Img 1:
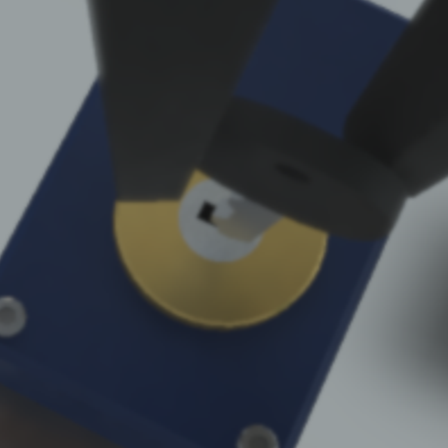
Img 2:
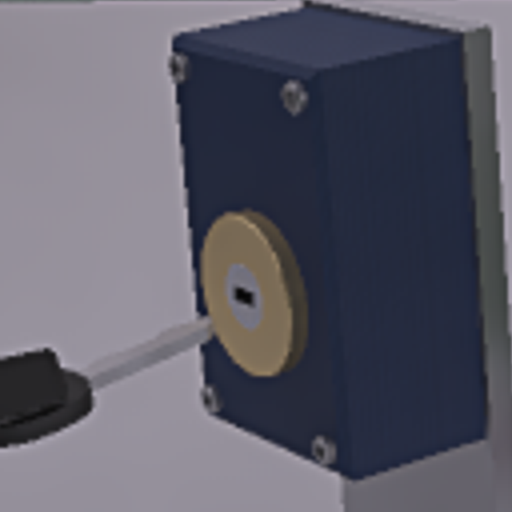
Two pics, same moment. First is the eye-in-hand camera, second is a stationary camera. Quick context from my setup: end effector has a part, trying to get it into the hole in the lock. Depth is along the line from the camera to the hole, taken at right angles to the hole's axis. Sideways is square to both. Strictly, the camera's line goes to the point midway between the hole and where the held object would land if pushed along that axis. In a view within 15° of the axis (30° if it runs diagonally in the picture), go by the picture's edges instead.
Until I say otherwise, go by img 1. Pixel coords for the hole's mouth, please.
(221, 219)
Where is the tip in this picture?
(228, 226)
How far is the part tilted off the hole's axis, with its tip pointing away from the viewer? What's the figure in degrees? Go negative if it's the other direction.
7
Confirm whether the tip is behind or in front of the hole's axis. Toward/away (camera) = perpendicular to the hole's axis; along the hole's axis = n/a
in front
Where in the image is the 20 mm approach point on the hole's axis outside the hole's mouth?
(245, 178)
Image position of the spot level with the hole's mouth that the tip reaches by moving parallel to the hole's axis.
(218, 241)
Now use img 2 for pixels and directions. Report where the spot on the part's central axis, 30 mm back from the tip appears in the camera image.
(75, 383)
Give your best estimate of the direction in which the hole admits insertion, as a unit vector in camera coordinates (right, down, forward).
[0.81, -0.20, 0.55]
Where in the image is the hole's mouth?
(244, 296)
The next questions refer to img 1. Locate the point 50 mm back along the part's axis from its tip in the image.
(304, 152)
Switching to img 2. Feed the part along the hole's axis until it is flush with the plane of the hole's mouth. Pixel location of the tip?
(248, 313)
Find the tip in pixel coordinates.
(210, 324)
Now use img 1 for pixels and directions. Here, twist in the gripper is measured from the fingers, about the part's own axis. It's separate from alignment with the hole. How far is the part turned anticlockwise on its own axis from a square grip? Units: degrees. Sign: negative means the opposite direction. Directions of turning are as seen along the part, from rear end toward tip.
-28
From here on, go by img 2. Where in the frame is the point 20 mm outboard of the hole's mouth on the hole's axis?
(152, 321)
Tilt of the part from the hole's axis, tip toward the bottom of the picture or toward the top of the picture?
up
